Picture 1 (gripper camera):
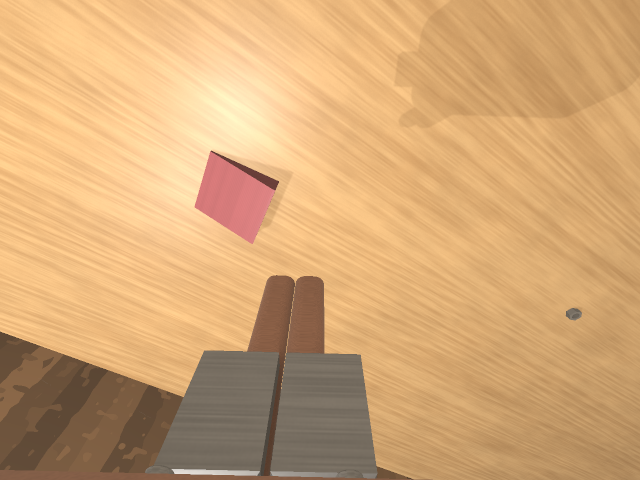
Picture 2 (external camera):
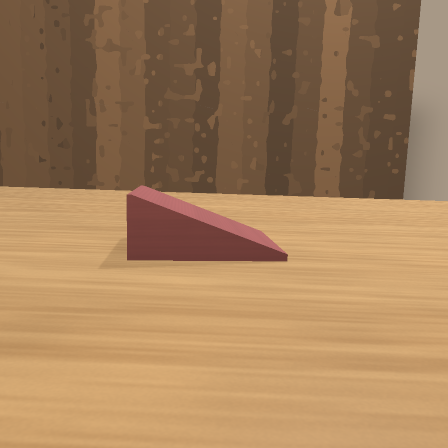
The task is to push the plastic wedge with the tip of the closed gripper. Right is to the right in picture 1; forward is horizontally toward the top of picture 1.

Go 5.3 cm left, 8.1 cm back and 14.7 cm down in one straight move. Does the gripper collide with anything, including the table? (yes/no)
no
